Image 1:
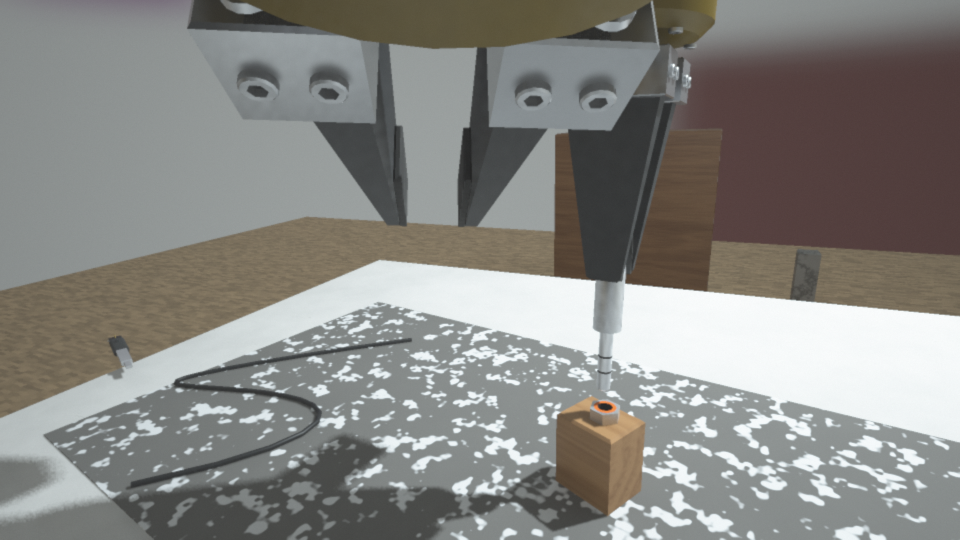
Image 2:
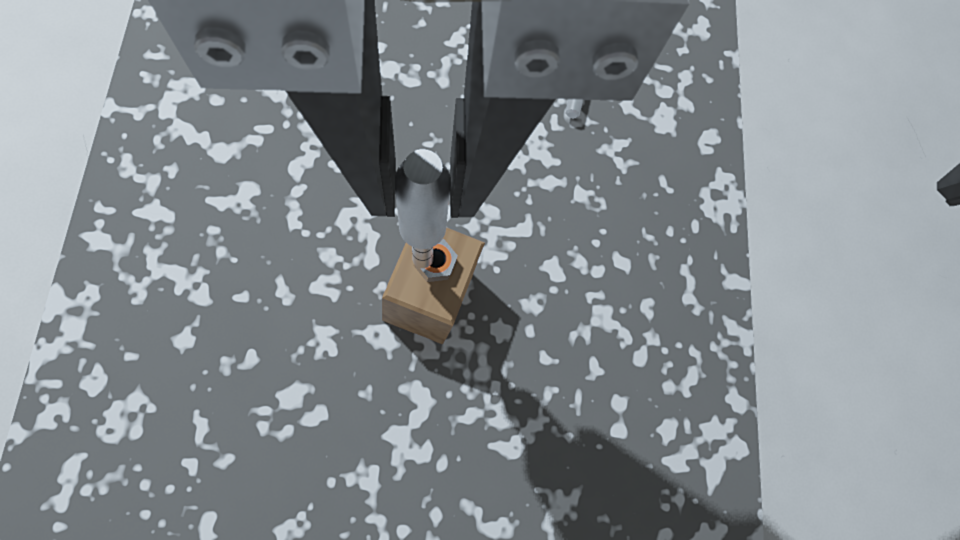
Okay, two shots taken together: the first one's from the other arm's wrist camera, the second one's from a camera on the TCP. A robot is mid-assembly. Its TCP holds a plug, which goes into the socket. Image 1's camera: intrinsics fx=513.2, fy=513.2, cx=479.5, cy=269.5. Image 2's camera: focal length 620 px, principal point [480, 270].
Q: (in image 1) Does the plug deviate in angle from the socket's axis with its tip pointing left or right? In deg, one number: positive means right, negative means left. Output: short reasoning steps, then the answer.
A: Tip at [603, 389]
50 mm back along its center line: [609, 286]
If it were straight, that would be at [606, 288]
The difference has a component of 2.7 px right
At about 2.31 px/mm, that's 2.7 / 2.31 = 1.2 mm
Its top leans asin(1.2 / 50) = 1° that way, so its tip points left
Answer: -1

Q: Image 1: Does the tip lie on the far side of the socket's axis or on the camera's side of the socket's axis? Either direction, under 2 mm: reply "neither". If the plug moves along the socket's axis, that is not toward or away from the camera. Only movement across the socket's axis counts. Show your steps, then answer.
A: Image 1: tip at [603, 389], socket at [605, 406]
Image 2: tip at [422, 259], socket at [436, 258]
Let g be the gap along the axis, d the offset away from image 1's camera, and s the offset to the right in image 1
s ≈ -1.2 mm
In image 1 it looks 8.0 mm out along the axis: 0.86 g + 0.51 d = 8.0
In image 2 it looks -4.0 mm across the axis (right is positive): -0.87 d - 0.5 s = -4.0
Solving: g = 6.2 mm, d = 5.3 mm
Answer: Far side

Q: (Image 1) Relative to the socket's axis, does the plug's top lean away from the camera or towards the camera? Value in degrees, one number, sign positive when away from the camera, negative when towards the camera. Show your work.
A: Tip at [603, 389]
50 mm back along its center line: [609, 286]
If it were straight, that would be at [606, 288]
The difference has a component of 1.8 px away from the camera
At about 0.69 px/mm, that's 1.8 / 0.69 = 2.6 mm
Its top leans asin(2.6 / 50) = 3° that way, so its tip points towards the camera
Answer: 3
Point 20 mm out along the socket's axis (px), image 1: [606, 367]
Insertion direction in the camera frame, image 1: [0.03, 0.96, 0.28]
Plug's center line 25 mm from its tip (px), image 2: [422, 233]
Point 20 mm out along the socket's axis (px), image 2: [441, 238]
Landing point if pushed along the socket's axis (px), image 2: [421, 265]
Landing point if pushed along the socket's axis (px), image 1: [602, 400]

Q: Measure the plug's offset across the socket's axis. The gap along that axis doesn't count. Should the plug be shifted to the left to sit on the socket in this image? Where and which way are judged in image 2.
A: No

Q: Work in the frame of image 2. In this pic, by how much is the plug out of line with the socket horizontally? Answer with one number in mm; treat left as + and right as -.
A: +4.1 mm

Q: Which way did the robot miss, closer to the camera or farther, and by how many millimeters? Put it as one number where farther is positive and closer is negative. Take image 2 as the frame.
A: -3.6 mm

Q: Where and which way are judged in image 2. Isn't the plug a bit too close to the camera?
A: Yes
